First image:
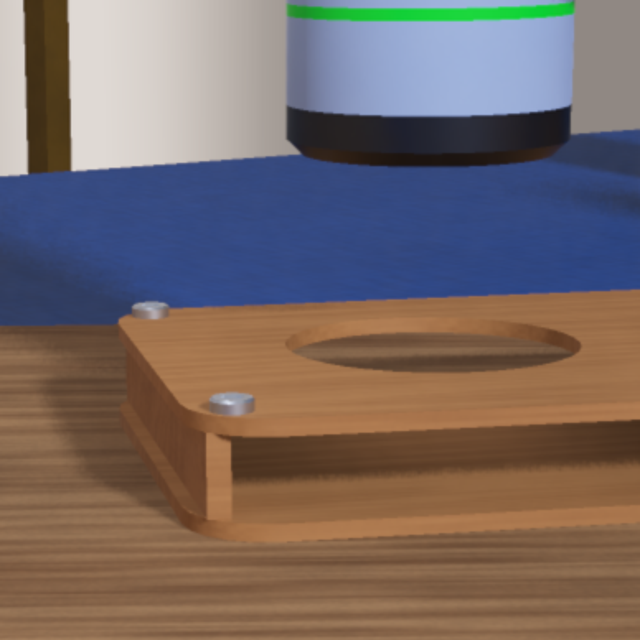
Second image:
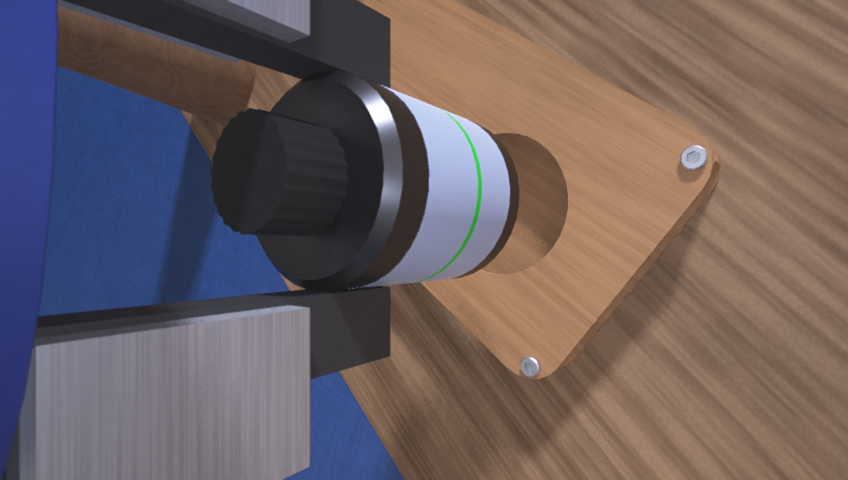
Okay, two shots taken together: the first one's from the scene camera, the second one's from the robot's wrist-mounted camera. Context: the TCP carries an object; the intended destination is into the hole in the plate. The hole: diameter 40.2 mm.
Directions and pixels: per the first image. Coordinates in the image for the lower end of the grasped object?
(426, 152)
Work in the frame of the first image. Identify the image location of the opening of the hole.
(432, 343)
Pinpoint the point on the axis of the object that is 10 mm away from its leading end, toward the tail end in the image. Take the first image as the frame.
(428, 77)
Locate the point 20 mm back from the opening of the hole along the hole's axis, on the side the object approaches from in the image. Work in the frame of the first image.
(433, 198)
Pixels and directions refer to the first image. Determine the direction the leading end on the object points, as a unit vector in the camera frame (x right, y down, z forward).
[0.01, 0.98, 0.22]
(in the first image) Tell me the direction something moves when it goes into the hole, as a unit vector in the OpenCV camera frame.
[0.02, 0.98, 0.21]
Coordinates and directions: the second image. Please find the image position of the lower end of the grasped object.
(450, 200)
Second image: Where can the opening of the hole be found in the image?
(498, 204)
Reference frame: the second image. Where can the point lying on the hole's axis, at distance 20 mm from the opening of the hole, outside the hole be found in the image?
(461, 199)
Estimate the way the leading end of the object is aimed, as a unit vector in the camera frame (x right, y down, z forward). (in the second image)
[0.60, 0.01, 0.80]
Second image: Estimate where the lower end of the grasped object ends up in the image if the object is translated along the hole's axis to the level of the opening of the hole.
(500, 206)
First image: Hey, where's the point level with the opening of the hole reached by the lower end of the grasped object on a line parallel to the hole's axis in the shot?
(424, 343)
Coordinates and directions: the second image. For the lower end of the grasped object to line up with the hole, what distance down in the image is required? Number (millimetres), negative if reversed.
-0.6
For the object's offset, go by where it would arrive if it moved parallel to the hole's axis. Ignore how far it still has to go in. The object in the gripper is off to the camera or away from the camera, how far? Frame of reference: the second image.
To the camera, 0.8 mm.
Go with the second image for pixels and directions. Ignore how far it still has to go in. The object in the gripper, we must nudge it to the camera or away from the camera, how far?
Away from the camera, 0.8 mm.
